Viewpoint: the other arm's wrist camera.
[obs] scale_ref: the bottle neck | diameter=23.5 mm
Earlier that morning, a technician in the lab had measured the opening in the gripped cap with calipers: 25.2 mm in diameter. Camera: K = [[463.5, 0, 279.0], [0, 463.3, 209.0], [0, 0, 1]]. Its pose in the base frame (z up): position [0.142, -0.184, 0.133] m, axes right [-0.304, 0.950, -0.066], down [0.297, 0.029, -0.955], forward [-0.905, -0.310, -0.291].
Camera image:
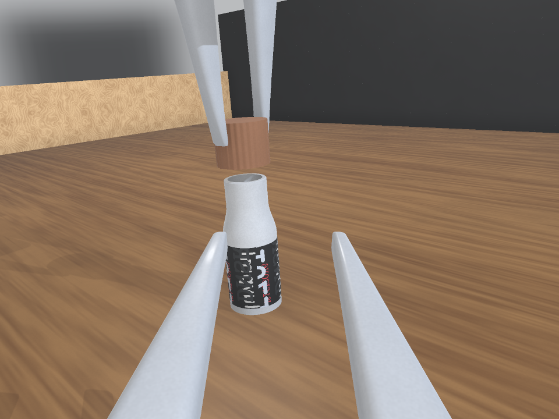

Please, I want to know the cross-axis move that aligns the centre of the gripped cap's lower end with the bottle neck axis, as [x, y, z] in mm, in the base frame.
[-0.1, -0.1, 0.0]
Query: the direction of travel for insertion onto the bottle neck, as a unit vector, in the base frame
[0.00, 0.00, -1.00]
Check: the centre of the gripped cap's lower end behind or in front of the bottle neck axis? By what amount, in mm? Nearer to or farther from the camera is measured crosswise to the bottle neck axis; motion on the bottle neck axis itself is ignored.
Hard to tell from this view: somewhere between 8 mm in front and 3 mm behind. I'd look again from closer, or from another side.
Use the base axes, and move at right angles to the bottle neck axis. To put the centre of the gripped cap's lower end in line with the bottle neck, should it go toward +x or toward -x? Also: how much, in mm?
0 mm
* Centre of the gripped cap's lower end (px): (243, 163)
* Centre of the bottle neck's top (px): (244, 178)
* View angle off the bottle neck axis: 77°
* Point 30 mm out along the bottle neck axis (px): (240, 123)
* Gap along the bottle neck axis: 8 mm
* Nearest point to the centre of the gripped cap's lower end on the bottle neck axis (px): (243, 163)
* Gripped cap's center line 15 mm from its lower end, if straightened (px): (241, 136)
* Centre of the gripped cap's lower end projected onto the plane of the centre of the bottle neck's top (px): (245, 178)
